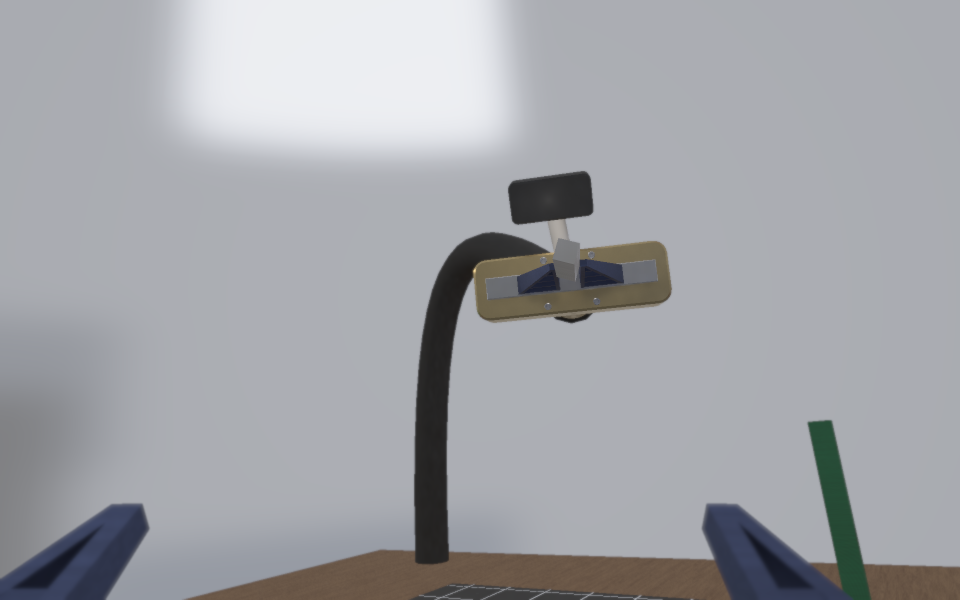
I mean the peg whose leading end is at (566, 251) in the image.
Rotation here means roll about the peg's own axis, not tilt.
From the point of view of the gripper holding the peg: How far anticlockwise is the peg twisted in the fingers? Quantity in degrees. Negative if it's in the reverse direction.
21.0
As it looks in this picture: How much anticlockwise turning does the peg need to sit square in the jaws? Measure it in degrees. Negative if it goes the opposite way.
21.0
